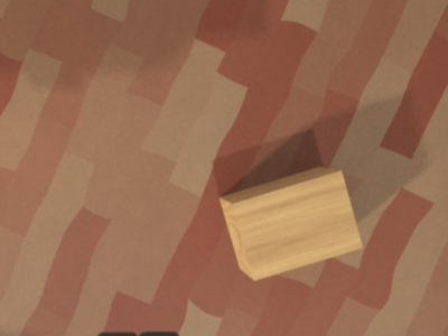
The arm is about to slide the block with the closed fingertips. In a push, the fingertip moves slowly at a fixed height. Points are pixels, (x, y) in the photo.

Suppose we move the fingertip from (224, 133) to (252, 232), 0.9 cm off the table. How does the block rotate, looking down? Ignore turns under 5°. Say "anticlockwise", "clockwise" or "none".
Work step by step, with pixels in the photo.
In the photo, it goes mostly down.
The center of mass is at (288, 221).
The push's line passes left of the center of mass.
Pushing down, left of the center of mass, turns it counterclockwise.
Answer: anticlockwise
